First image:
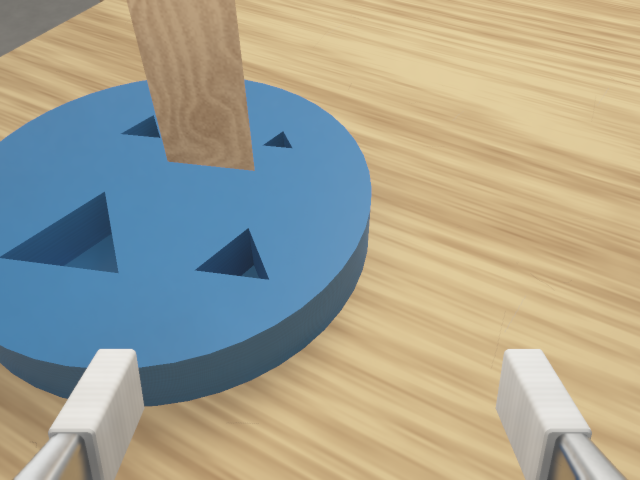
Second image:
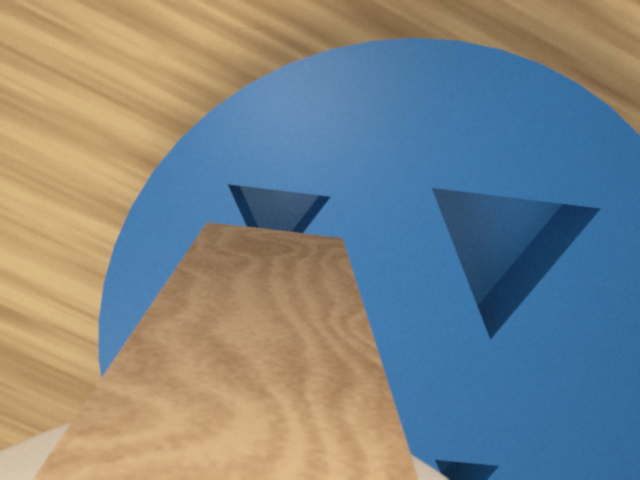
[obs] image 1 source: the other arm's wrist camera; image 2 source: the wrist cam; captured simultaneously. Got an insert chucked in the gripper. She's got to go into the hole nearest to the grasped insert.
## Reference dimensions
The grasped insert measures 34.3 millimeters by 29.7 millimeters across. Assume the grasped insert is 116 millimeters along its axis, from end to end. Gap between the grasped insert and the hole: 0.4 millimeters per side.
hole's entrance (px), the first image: (237, 258)
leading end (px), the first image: (218, 150)
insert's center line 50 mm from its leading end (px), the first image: (197, 28)
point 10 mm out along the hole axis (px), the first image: (234, 244)
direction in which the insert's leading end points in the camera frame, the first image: [0.01, 0.68, 0.73]
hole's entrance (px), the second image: (276, 219)
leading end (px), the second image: (270, 267)
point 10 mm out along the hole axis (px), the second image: (275, 225)
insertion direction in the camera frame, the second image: [-0.04, -0.21, 0.98]
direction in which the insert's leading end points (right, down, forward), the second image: [-0.03, -0.20, 0.98]
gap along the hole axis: 63.8 mm
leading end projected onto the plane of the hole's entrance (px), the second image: (276, 219)
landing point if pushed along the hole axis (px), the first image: (237, 258)

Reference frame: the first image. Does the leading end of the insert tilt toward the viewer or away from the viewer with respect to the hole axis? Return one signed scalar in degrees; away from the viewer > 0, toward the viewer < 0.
0.4

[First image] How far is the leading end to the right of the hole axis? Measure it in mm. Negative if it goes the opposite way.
0.0
